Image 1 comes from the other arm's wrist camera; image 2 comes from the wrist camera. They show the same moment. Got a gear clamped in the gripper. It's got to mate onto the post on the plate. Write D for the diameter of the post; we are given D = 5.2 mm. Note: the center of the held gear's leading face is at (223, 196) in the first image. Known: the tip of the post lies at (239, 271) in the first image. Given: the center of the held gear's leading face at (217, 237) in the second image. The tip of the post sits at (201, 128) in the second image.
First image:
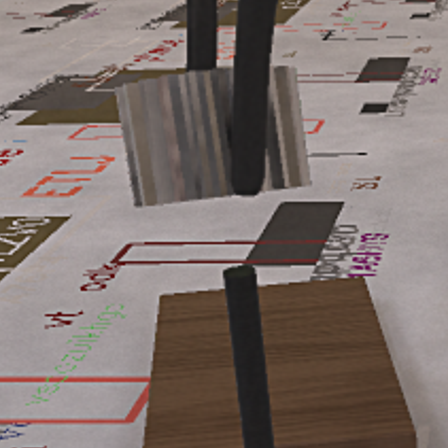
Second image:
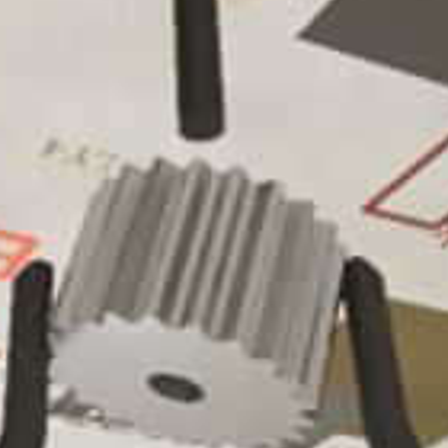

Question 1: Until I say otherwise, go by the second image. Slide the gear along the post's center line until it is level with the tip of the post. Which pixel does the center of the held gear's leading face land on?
(211, 136)
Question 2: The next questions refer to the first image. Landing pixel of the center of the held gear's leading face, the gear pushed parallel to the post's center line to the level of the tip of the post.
(232, 275)
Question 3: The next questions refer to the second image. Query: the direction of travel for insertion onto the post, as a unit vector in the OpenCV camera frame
[-0.02, -0.82, 0.57]
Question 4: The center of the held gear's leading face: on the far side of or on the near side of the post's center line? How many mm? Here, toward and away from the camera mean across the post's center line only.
Far side, 1.4 mm
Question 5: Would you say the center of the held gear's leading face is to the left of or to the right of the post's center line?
Right
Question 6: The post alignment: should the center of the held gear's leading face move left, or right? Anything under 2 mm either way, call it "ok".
ok
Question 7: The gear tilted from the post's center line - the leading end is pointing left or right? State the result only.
Right
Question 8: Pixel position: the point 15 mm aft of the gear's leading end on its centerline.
(180, 368)
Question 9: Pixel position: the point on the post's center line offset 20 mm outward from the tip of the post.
(210, 297)
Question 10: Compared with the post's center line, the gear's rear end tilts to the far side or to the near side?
Near side
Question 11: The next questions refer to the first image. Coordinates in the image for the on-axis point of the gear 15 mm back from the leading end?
(208, 93)
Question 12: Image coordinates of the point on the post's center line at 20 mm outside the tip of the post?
(225, 144)
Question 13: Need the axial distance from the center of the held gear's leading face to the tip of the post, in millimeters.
12.5 mm
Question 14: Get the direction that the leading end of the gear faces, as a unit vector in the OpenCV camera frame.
[0.12, 0.97, 0.22]
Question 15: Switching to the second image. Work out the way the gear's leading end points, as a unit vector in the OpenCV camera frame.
[0.26, -0.78, 0.57]
